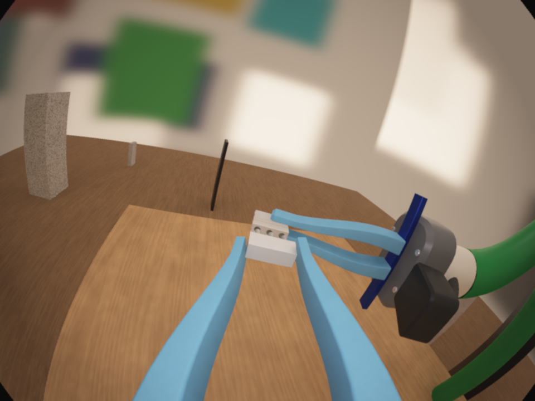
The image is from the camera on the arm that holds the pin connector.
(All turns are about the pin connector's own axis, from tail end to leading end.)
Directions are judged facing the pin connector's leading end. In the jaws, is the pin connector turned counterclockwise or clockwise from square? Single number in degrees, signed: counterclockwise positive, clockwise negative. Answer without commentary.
+15

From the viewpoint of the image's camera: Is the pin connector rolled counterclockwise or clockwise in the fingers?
Clockwise

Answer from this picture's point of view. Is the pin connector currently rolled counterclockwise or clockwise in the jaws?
Clockwise

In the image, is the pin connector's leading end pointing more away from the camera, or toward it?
Away
